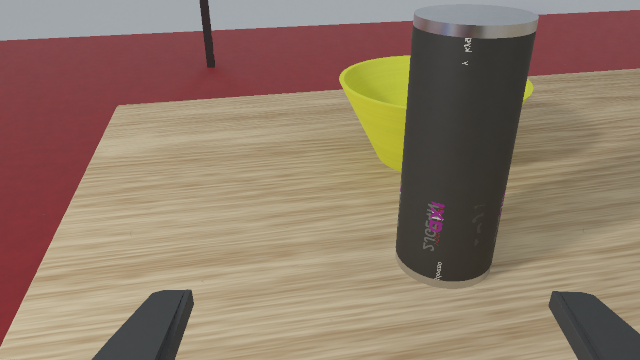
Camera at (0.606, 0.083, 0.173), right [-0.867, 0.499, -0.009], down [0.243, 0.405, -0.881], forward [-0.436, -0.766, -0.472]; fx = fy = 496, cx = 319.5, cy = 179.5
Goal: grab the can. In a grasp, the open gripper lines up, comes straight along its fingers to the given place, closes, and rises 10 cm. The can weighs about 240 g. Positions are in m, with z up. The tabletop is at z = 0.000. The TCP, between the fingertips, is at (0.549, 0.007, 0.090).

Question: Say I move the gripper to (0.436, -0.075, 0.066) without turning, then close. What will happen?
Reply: It's held firmly, and lifts cleanly.

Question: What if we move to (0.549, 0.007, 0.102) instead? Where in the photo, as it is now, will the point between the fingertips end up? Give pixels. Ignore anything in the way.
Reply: (370, 257)

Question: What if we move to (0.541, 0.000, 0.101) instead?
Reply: (380, 238)

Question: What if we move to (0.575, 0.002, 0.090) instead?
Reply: (265, 325)

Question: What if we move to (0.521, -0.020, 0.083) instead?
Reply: (390, 234)
